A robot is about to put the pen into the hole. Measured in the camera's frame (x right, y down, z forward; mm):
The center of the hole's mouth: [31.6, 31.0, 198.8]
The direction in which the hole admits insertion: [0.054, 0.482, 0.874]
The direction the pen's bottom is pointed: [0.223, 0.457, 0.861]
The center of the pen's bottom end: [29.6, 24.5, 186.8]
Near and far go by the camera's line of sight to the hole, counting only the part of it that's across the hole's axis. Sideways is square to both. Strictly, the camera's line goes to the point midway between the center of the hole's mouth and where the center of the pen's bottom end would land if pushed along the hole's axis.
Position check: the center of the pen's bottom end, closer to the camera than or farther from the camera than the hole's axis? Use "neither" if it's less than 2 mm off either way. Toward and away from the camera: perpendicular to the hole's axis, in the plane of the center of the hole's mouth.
neither
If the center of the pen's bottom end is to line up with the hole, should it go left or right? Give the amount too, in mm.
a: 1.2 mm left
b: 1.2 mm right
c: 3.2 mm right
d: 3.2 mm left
b
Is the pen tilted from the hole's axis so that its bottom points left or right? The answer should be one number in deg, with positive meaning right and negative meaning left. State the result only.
+9.1
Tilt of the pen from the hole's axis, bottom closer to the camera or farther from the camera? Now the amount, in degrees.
Farther, 3.7°
